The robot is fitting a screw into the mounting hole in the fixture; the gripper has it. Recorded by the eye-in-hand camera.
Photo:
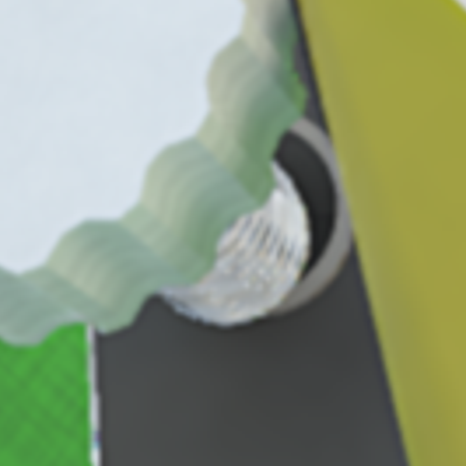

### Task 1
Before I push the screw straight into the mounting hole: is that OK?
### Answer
Not yet. Shift the screw 1.6 mm right and 5.4 mm up in the image. Then push it straight in.
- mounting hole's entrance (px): (251, 207)
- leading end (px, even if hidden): (228, 239)
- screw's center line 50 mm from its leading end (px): (80, 97)
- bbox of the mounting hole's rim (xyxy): [168, 121, 338, 297]
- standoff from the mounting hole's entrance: 6.1 mm
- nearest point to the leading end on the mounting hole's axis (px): (238, 192)
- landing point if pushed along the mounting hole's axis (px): (242, 253)
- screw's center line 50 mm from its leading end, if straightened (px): (82, 96)
